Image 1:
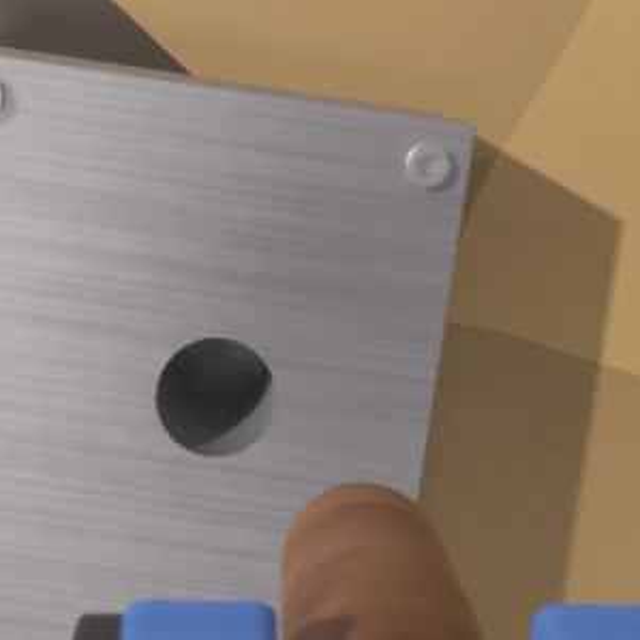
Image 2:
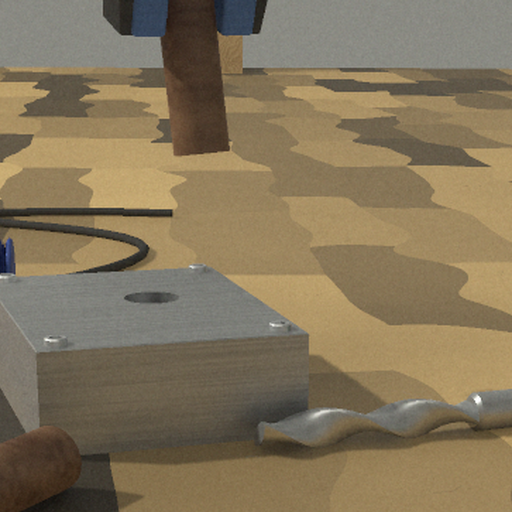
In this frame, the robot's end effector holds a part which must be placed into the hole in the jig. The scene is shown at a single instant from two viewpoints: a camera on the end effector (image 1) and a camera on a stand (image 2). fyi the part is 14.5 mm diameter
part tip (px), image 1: (363, 566)
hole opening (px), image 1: (215, 397)
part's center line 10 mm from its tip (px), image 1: (372, 609)
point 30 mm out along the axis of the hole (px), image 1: (213, 499)
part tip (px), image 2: (202, 153)
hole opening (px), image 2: (152, 297)
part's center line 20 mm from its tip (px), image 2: (193, 73)
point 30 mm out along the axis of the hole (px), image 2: (149, 181)
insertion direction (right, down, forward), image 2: [-0.01, 0.94, 0.34]
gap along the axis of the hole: 36.8 mm
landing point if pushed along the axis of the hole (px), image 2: (203, 295)
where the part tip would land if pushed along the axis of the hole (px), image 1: (325, 423)
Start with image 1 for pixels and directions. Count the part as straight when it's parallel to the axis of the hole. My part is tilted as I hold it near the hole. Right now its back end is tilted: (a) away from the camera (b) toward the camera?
b
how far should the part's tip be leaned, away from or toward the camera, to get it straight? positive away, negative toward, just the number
-8°
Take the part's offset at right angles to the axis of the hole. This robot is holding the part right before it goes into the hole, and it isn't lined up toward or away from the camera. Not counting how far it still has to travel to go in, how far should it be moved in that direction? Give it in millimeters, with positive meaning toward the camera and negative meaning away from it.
+4.8 mm
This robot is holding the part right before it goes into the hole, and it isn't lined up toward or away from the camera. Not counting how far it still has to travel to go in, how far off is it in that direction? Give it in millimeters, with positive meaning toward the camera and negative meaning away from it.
-4.8 mm
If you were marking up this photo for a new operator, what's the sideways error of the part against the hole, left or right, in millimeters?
Right, 12.9 mm
